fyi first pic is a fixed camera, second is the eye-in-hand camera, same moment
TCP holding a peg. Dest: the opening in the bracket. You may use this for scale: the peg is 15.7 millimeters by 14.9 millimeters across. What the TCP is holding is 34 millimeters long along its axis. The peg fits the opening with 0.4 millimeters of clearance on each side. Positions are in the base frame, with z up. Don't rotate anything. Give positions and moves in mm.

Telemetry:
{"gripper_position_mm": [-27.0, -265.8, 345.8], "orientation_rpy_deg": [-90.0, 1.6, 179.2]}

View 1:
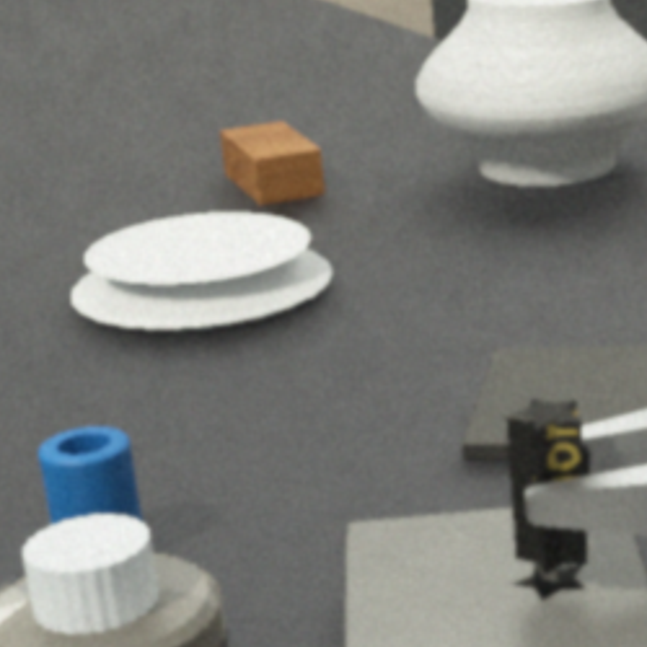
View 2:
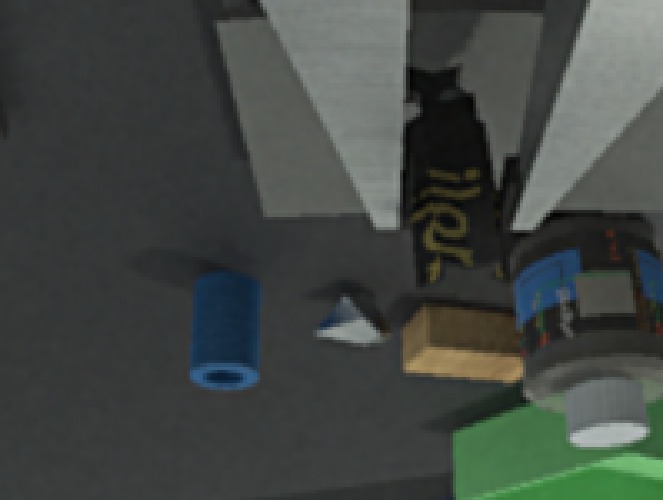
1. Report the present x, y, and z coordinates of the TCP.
[-27.0, -265.8, 345.8]
